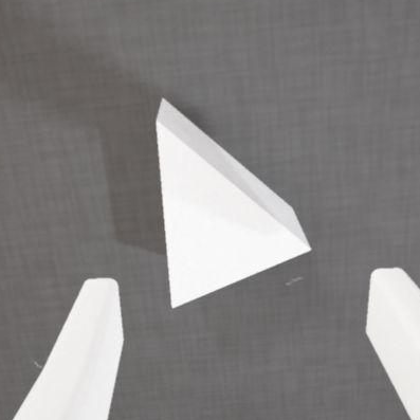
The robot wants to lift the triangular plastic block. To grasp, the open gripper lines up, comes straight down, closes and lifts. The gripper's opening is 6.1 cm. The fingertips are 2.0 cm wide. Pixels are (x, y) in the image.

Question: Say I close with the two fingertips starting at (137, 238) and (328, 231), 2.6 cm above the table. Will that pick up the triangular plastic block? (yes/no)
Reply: yes
